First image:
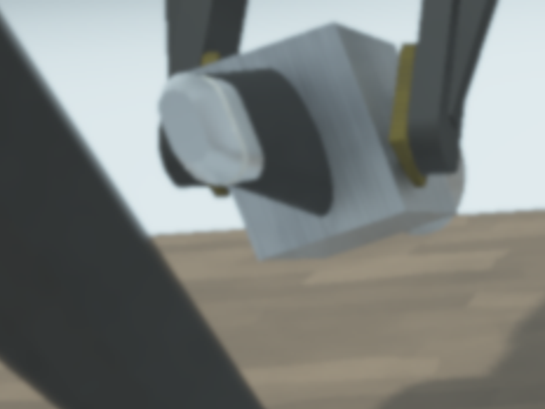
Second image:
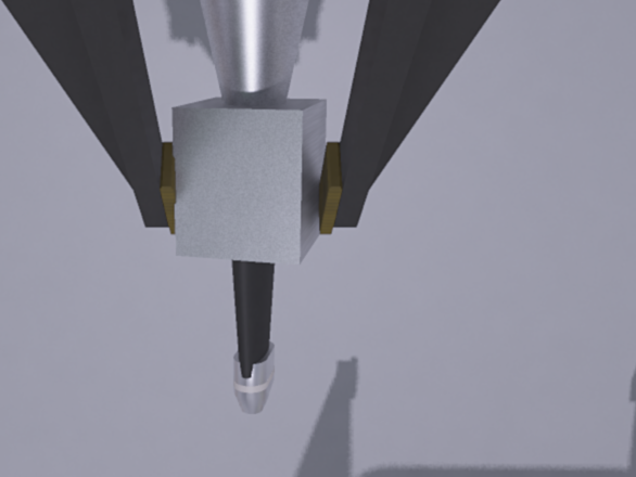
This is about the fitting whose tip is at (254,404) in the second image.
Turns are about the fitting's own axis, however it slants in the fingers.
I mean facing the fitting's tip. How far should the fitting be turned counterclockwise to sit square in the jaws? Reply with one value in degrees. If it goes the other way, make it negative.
-14
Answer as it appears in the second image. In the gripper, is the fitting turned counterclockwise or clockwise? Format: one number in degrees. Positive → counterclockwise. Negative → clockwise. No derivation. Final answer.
-14
